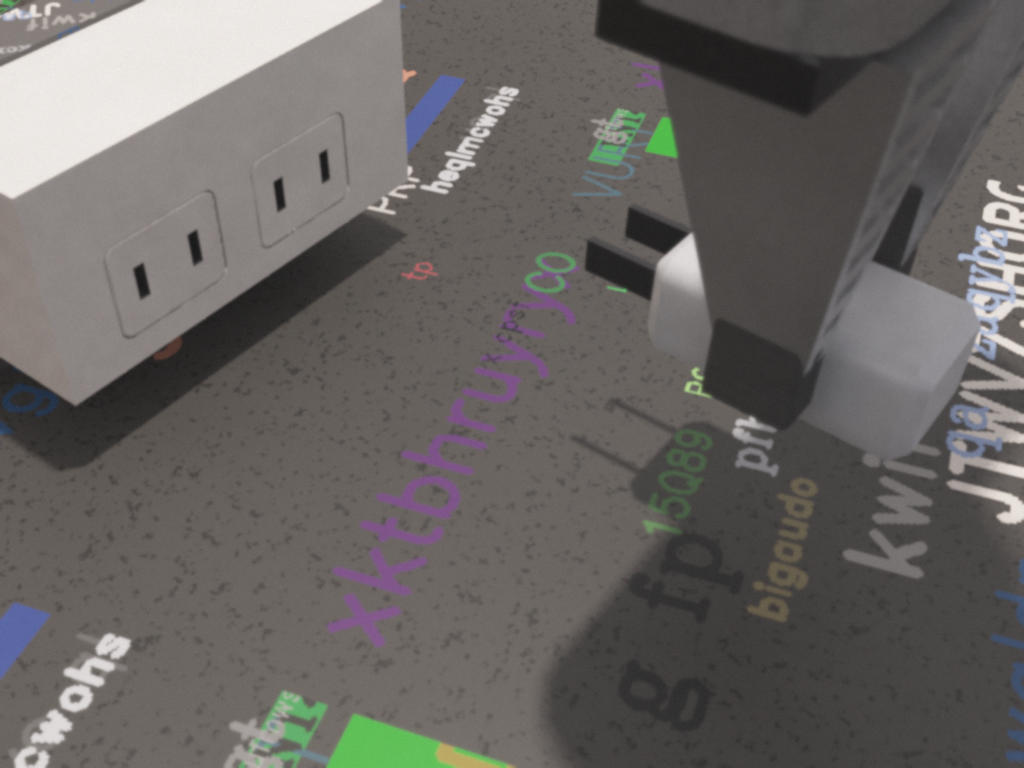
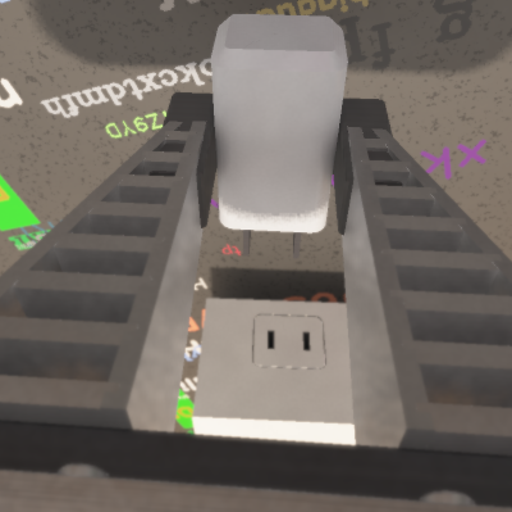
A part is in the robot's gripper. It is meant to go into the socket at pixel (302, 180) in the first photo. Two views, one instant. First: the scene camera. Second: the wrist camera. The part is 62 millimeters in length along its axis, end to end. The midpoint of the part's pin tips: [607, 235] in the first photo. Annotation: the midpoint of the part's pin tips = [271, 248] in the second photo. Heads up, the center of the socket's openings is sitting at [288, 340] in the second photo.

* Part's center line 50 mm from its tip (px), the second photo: [277, 84]
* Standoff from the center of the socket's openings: 66.2 mm
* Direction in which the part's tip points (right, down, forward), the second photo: [0.00, 0.76, 0.65]
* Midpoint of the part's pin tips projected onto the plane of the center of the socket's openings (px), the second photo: [266, 370]
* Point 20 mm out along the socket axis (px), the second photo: [291, 309]
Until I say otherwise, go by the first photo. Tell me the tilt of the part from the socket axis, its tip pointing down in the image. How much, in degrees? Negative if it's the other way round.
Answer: -1
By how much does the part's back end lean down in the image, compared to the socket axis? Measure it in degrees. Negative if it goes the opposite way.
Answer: 1
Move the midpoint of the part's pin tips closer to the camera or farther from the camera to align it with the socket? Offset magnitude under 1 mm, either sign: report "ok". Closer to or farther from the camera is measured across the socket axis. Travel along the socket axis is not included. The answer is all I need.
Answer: Farther
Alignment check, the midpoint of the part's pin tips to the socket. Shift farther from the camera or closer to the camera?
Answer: Farther
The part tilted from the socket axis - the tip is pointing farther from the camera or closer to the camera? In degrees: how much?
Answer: Closer, 1 degree
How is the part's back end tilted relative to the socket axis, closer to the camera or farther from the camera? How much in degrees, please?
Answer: Farther, 1 degree
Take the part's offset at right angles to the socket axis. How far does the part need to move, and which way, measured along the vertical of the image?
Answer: 13.9 mm toward the bottom
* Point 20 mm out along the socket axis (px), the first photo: [378, 216]
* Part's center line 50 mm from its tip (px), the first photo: [875, 357]
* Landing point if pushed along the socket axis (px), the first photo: [324, 112]
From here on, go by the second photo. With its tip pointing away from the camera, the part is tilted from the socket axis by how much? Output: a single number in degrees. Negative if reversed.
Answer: -1
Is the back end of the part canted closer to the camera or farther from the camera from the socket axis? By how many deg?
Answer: Farther, 1 degree
